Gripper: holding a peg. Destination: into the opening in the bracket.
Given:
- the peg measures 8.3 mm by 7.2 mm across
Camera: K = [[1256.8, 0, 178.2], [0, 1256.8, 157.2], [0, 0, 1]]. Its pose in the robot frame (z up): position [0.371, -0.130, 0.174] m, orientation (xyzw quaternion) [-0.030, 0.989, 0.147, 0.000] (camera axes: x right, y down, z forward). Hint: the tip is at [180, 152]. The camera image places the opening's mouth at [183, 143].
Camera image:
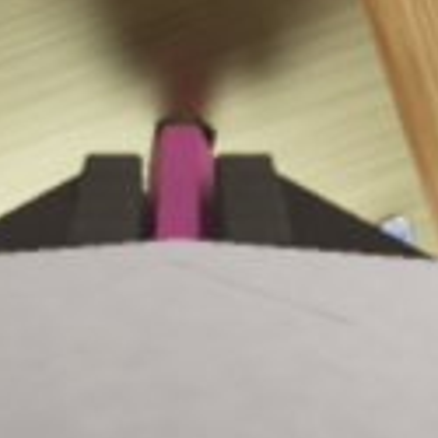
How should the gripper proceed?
Roll the peg 20.1° counterclockwise, as seen from its rear end. Then push it straight in.
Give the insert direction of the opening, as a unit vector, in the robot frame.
[0.00, 0.00, -1.00]
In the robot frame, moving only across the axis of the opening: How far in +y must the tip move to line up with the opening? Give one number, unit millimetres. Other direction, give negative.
-0.2
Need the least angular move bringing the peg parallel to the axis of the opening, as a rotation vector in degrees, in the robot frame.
[0, 0, 0]
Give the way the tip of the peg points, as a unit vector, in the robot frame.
[0.00, 0.00, -1.00]
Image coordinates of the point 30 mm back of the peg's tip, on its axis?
[178, 232]
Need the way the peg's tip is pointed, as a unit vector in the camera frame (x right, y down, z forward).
[0.01, -0.29, 0.96]
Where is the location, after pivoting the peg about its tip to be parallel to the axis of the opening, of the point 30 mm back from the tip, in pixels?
[178, 232]
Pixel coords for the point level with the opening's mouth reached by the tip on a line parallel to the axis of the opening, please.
[181, 144]
